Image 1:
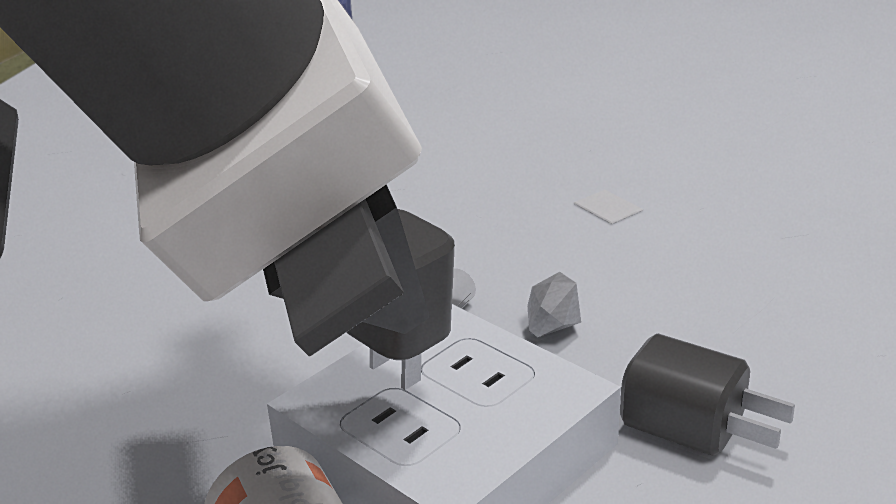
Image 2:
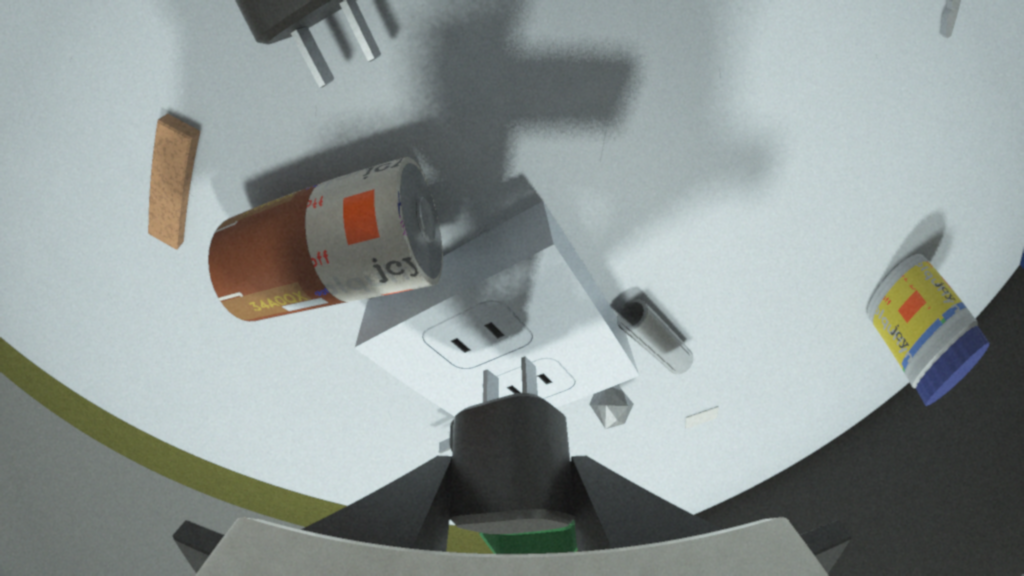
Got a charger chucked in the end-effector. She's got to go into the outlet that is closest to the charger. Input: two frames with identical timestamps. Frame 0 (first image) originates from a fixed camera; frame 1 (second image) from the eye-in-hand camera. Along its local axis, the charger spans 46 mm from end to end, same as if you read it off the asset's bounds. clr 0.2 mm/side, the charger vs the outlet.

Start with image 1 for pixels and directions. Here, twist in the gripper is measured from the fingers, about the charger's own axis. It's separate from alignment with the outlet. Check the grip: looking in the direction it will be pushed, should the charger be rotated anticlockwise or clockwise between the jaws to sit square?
It should be rotated clockwise between the jaws.

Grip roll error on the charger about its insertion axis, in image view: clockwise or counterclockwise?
counterclockwise

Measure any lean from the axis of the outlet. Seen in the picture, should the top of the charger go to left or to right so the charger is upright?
left

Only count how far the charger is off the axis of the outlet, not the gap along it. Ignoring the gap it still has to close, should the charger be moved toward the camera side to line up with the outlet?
Yes

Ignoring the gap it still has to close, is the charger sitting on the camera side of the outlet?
No

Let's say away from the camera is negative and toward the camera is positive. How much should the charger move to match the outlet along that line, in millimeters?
+9.4 mm
